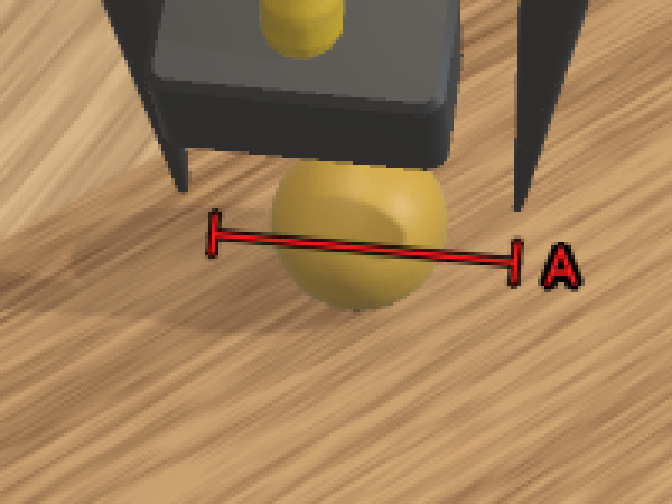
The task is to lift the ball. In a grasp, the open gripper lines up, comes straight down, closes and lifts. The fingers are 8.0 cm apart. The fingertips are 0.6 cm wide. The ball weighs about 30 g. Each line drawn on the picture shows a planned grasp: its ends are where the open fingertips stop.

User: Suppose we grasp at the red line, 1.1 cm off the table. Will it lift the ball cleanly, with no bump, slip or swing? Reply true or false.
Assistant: true
